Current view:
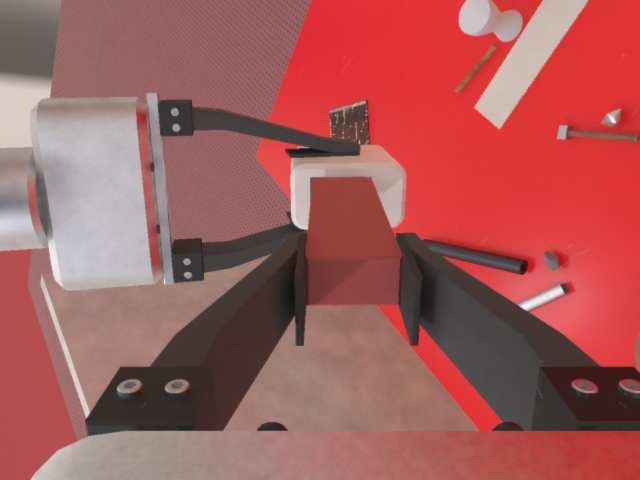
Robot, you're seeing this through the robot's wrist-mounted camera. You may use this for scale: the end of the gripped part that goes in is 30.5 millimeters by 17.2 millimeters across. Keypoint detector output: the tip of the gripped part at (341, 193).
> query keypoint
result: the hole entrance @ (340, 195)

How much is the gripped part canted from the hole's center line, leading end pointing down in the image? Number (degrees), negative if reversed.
0
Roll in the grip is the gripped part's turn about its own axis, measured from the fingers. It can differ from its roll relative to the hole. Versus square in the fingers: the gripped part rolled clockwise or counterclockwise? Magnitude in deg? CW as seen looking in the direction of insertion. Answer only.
0°
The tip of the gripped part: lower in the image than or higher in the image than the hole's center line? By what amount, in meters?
Higher, 0.0024 m
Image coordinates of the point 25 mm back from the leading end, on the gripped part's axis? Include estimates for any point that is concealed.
(343, 205)
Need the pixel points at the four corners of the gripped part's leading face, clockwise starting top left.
(314, 179), (369, 178), (368, 207), (314, 207)
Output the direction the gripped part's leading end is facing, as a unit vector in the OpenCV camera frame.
[0.01, -0.31, 0.95]
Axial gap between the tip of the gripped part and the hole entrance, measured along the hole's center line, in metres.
Hard to tell from nearly end-on: roughly 0.0000 to 0.0120 m. A side view would help.
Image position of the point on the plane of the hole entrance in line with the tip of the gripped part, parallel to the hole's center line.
(340, 190)
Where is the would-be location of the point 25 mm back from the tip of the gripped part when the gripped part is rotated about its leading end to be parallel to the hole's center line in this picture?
(345, 205)
